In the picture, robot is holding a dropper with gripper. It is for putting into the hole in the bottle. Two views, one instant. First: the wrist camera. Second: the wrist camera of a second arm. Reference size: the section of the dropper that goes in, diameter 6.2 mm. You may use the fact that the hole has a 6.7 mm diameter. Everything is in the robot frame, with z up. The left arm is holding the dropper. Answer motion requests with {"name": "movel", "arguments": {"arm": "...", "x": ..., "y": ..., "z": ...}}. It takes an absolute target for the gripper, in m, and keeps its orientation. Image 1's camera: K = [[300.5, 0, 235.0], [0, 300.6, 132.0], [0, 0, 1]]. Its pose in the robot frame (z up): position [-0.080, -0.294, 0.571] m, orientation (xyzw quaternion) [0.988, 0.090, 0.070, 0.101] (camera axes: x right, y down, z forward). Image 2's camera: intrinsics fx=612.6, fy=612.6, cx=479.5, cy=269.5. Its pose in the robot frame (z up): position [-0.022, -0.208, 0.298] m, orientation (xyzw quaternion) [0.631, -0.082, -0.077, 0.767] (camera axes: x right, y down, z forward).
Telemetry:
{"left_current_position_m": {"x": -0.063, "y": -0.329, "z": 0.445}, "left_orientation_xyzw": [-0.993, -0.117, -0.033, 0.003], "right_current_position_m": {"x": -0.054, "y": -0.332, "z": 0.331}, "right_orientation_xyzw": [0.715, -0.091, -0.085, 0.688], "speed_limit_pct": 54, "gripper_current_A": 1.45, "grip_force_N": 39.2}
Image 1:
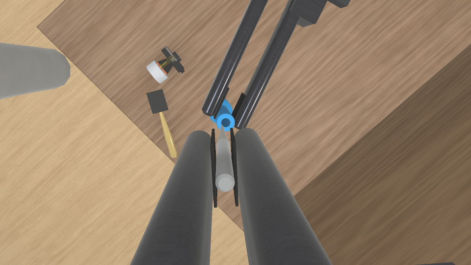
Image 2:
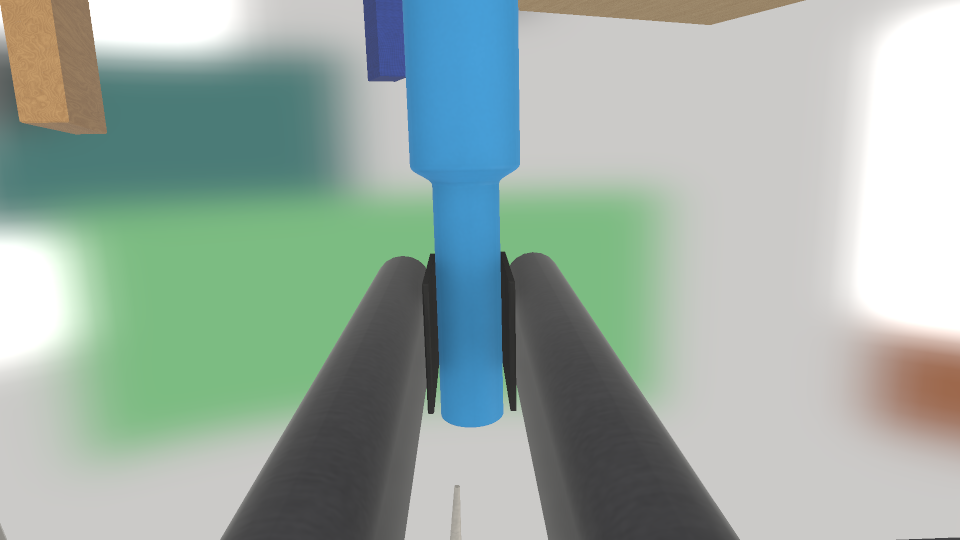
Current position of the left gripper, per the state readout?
{"x": -0.063, "y": -0.329, "z": 0.445}
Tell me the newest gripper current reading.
1.45 A
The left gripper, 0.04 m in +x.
{"name": "movel", "arguments": {"arm": "left", "x": -0.023, "y": -0.329, "z": 0.445}}
